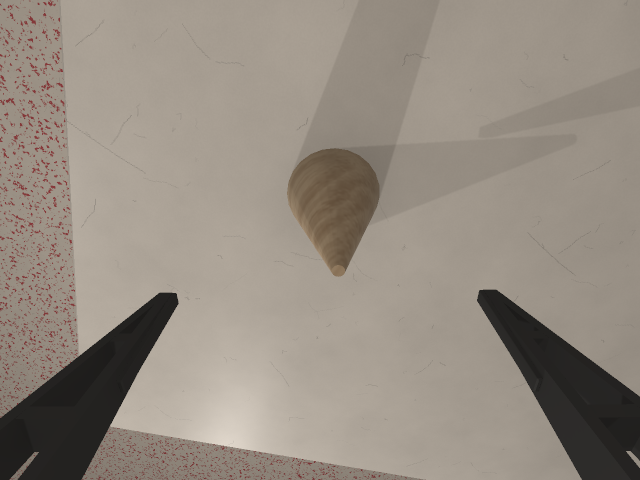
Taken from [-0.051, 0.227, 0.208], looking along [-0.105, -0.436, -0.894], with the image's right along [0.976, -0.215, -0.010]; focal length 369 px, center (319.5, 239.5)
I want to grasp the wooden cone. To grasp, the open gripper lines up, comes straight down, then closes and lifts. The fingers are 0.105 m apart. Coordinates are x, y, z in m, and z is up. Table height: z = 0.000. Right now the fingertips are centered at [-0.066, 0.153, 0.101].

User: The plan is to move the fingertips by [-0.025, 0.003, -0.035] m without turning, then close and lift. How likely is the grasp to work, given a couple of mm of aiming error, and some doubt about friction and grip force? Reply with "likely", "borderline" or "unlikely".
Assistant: borderline
